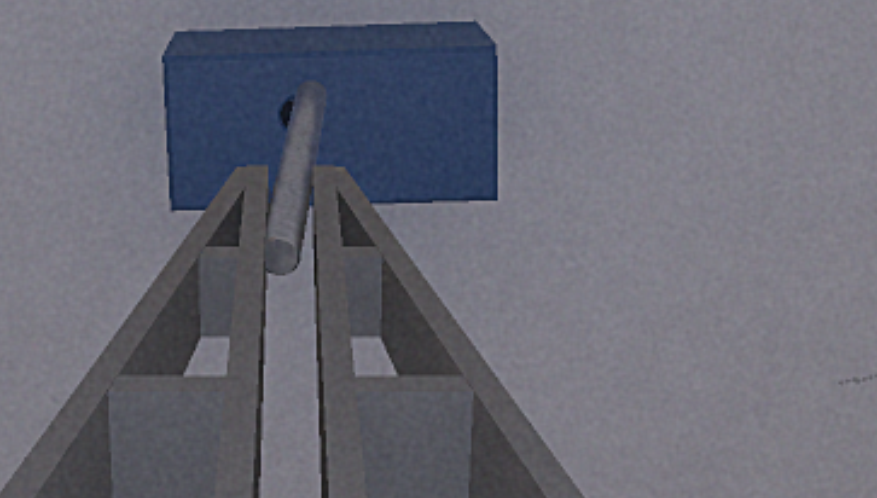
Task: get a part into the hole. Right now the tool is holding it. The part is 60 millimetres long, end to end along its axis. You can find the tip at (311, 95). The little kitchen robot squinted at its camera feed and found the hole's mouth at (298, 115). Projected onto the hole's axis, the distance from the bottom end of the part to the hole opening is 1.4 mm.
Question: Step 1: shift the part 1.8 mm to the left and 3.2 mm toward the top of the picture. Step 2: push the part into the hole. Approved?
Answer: No. That move goes the wrong way. Tilt the part's rear end 4° to the right and 5° toward the top of the picture, pivoting on its tip. Shift the part 1.8 mm to the left and 3.2 mm toward the bottom of the picture. Then push it straight in.

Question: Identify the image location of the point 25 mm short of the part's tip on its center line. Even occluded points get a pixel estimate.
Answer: (300, 150)

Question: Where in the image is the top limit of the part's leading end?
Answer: (311, 80)

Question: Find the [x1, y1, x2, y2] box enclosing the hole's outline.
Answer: [280, 97, 316, 132]

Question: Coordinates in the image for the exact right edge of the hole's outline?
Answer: (316, 115)

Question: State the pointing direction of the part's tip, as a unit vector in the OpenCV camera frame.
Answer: [0.07, -0.31, 0.95]

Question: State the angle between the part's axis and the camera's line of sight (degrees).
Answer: 17

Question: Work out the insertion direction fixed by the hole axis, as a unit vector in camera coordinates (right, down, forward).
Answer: [0.00, -0.21, 0.98]

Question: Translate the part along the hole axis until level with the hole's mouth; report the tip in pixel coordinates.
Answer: (311, 93)

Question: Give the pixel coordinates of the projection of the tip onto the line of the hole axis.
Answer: (298, 117)
